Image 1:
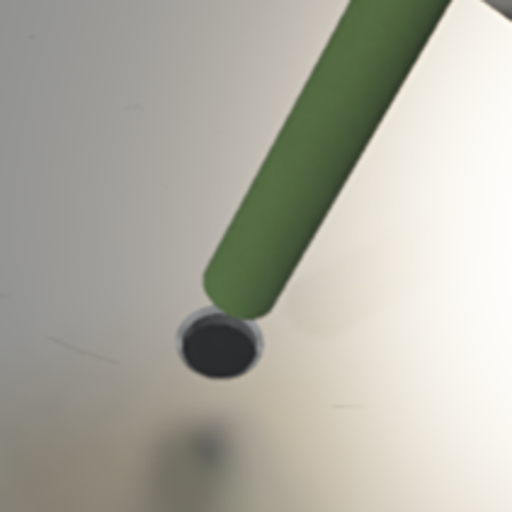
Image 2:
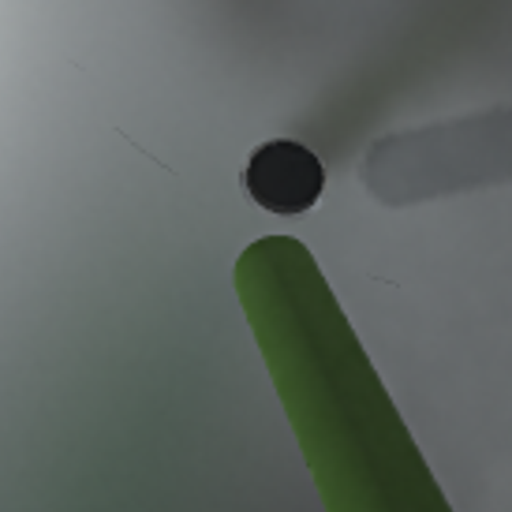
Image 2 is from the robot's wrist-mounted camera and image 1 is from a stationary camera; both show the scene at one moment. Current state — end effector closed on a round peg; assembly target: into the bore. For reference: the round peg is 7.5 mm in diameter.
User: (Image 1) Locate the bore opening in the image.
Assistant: (219, 342)
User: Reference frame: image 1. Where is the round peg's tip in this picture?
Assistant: (235, 295)
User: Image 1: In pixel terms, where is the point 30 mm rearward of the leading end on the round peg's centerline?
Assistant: (351, 88)
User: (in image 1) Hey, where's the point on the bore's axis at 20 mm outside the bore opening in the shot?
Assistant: (226, 228)
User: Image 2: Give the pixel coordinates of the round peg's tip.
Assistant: (271, 268)
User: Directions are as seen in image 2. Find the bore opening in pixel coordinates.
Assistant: (284, 180)
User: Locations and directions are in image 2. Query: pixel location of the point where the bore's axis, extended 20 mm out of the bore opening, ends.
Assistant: (259, 271)
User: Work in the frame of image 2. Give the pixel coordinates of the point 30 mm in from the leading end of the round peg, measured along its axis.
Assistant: (357, 447)
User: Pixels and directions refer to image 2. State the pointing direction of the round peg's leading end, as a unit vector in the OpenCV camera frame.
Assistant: [-0.30, -0.28, 0.91]
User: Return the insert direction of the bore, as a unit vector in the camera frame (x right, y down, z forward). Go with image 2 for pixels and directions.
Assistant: [0.01, -0.28, 0.96]
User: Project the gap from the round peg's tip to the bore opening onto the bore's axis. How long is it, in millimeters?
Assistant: 13.1 mm
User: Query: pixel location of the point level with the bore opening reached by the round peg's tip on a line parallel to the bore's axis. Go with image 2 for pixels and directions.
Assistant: (286, 209)
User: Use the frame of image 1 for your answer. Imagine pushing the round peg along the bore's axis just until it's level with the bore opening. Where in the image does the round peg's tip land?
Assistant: (230, 367)
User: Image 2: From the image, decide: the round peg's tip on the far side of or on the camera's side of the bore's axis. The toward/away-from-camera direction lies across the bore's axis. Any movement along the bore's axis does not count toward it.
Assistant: far side
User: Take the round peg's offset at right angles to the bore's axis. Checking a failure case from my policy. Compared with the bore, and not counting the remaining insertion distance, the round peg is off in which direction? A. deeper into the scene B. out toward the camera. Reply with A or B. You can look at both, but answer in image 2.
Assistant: A
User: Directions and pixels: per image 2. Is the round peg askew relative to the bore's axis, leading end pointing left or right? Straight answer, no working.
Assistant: left
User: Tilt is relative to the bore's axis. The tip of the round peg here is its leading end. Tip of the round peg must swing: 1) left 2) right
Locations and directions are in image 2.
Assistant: 2
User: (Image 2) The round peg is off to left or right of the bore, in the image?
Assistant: Right
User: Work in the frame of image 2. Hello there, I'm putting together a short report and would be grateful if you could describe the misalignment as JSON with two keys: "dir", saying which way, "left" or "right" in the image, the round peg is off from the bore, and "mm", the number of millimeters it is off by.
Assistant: {"dir": "right", "mm": 0.9}
